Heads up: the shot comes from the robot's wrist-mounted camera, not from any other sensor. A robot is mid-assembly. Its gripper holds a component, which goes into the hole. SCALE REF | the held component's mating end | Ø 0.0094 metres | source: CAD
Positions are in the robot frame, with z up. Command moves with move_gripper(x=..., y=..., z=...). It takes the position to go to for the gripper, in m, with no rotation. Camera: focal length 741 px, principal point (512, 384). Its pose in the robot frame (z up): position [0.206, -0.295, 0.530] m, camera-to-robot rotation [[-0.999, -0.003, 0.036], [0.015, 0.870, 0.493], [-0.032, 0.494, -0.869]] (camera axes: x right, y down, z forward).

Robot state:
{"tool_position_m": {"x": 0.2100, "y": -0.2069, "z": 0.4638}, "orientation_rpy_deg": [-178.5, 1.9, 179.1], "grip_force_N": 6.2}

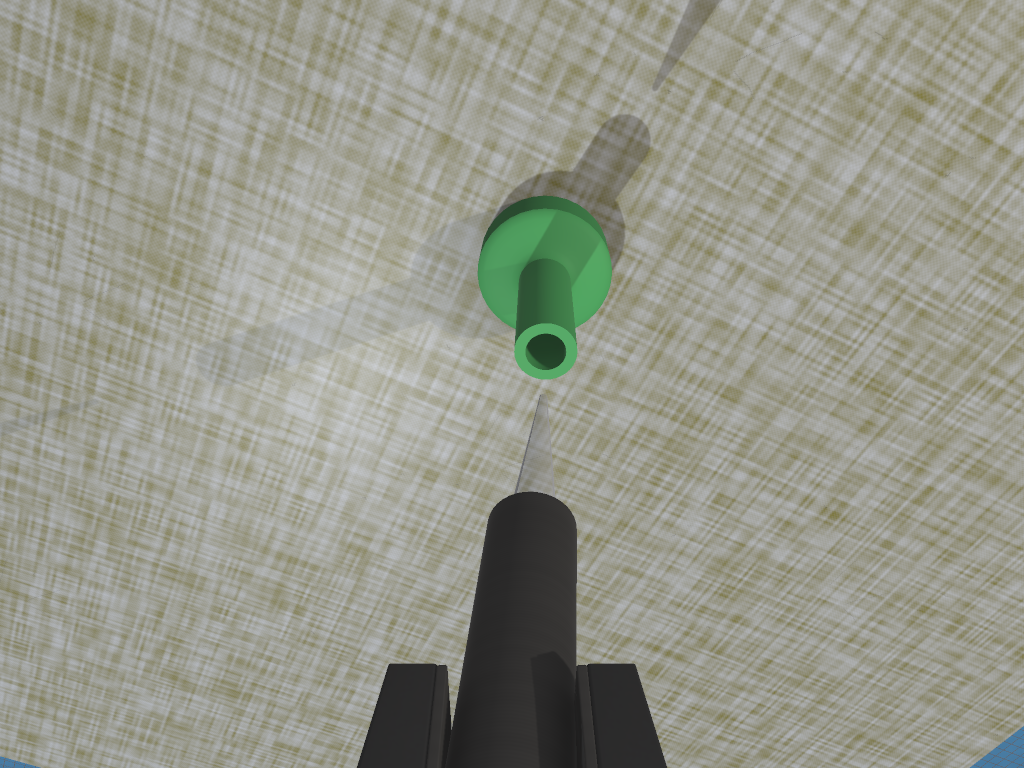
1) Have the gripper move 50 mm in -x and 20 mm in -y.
move_gripper(x=0.1600, y=-0.2269, z=0.4638)

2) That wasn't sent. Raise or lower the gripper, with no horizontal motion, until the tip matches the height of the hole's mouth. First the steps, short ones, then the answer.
Now at {"x": 0.2100, "y": -0.2069, "z": 0.4638}
Move by {"x": 0.0000, "y": 0.0000, "z": -0.0269}
x: 0.2100 + 0.0000 = 0.2100
y: -0.2069 + 0.0000 = -0.2069
z: 0.4638 - 0.0269 = 0.4369
So: move_gripper(x=0.2100, y=-0.2069, z=0.4369)
